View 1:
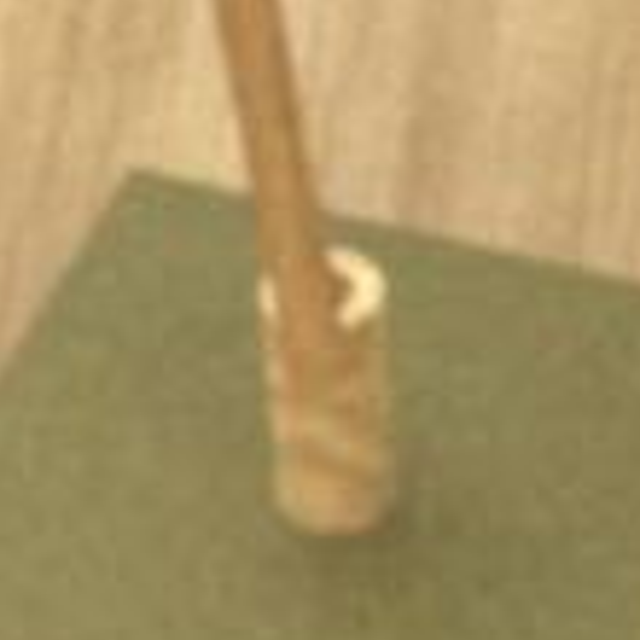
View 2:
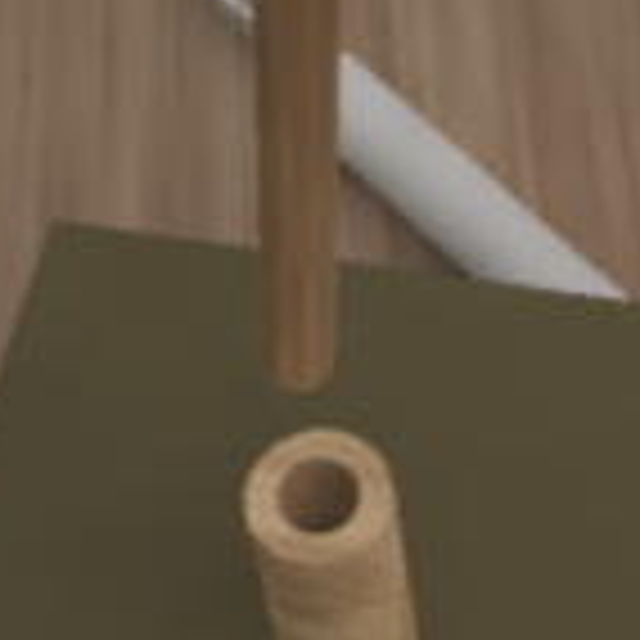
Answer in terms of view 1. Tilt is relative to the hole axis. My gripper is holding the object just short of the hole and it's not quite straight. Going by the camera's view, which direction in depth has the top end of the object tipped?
Away from the camera

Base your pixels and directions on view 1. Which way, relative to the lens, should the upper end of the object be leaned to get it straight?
Toward the lens

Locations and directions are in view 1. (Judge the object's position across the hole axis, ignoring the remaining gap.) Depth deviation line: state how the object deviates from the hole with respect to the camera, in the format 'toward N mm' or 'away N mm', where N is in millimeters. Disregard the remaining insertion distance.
toward 8.9 mm

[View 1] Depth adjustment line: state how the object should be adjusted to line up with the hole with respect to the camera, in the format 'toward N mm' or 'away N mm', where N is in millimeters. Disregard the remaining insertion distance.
away 8.9 mm

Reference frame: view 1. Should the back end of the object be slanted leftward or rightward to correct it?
It should be slanted rightward.
